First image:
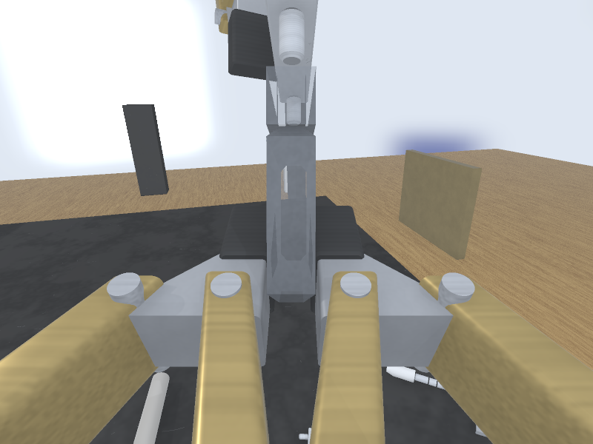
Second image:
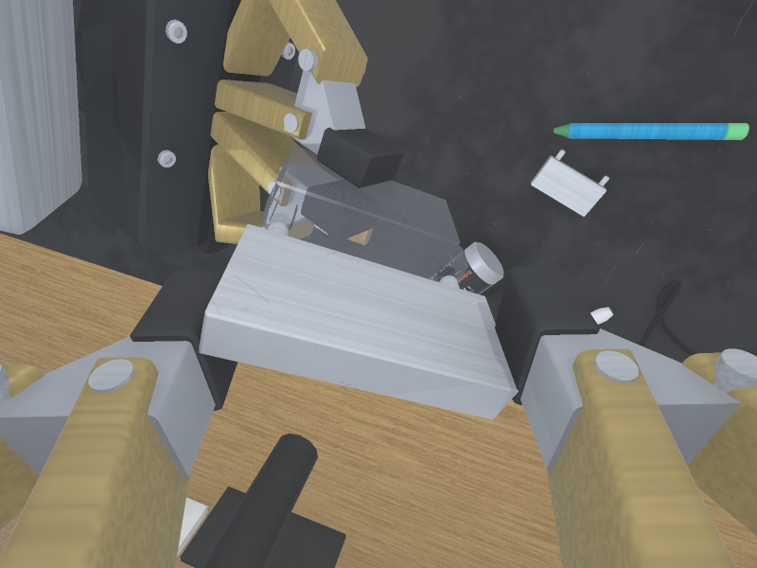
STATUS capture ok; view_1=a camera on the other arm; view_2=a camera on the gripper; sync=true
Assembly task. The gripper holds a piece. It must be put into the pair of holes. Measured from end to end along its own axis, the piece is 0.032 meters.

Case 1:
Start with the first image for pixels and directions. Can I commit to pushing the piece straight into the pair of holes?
Yes. It's lined up and straight, so guide it straight in.
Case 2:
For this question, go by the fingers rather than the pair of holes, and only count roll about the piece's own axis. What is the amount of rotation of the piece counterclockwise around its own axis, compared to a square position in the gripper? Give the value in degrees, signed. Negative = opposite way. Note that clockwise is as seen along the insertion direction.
-21.1
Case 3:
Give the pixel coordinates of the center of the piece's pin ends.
[293, 101]
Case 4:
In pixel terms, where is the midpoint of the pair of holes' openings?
[292, 112]
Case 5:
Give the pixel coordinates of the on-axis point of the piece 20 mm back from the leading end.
[293, 7]
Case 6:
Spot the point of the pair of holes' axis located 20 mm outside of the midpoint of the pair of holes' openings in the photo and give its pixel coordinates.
[292, 18]
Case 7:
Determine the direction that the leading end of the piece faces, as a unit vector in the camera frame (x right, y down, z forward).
[0.00, 1.00, 0.04]
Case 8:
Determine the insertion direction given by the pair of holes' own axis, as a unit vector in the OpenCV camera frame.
[0.00, 1.00, 0.04]
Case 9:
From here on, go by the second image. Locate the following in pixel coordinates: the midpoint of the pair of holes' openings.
[367, 250]
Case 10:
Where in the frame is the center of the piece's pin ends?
[367, 256]
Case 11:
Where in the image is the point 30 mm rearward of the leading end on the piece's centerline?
[367, 365]
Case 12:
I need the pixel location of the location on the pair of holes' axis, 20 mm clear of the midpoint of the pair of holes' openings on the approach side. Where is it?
[367, 311]
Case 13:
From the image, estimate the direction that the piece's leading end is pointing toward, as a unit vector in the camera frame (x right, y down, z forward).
[-0.02, -0.60, 0.80]
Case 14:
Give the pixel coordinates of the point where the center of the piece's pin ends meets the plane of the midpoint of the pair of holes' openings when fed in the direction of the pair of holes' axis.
[367, 250]
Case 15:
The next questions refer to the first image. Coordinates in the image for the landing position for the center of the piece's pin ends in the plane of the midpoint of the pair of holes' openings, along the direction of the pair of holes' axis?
[293, 112]
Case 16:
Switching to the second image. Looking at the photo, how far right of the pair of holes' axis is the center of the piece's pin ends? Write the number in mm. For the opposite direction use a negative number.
0.0
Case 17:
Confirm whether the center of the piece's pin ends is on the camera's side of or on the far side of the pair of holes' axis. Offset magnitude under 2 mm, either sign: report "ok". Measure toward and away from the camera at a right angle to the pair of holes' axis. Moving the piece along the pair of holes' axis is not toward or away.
ok
